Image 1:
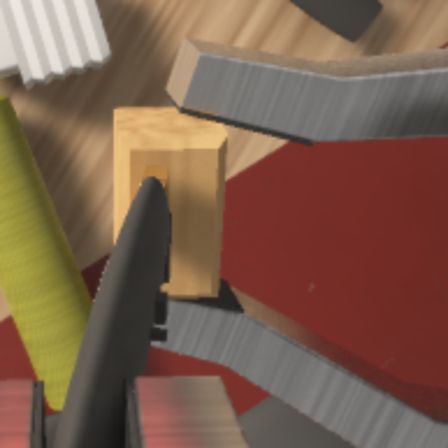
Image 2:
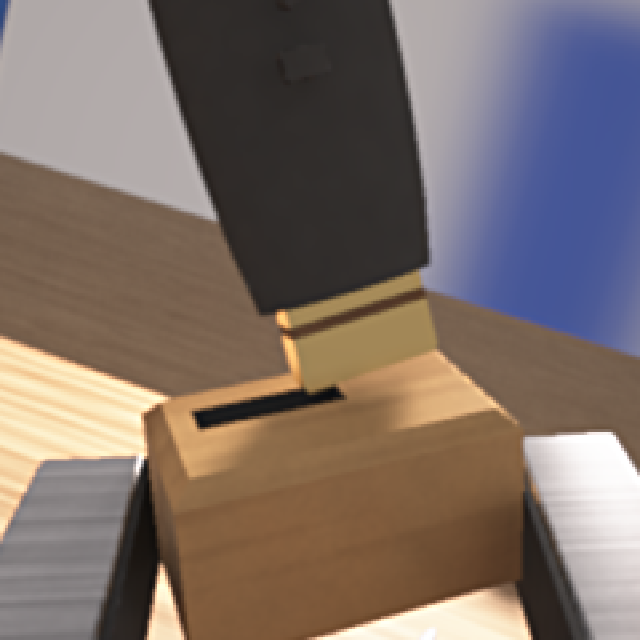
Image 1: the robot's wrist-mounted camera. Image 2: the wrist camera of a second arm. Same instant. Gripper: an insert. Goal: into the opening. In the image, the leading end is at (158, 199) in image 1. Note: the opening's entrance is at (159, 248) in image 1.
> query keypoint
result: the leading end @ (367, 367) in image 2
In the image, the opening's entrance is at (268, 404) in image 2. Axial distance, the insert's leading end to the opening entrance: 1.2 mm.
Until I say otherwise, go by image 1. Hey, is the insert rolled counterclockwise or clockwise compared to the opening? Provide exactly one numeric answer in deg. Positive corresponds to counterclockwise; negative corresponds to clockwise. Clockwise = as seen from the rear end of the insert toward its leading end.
0

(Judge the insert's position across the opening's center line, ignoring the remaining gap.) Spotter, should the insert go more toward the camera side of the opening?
No

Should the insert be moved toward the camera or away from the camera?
away from the camera

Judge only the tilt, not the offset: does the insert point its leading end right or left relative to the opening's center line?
right

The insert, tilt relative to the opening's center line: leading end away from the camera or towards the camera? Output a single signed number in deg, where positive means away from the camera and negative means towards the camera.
-4

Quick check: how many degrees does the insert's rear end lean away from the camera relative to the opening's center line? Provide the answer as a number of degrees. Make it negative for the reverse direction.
4
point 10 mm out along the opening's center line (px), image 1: (165, 278)
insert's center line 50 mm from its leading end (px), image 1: (94, 433)
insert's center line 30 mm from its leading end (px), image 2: (282, 37)
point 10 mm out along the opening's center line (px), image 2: (259, 296)
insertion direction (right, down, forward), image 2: [0.06, 0.96, 0.27]
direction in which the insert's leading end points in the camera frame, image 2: [0.25, 0.96, 0.09]
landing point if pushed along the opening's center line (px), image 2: (368, 380)
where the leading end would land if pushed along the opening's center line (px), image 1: (157, 196)

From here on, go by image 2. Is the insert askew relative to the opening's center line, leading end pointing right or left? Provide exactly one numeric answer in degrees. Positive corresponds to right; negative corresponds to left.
10

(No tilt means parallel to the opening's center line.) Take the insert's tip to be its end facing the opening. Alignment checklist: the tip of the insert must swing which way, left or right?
left
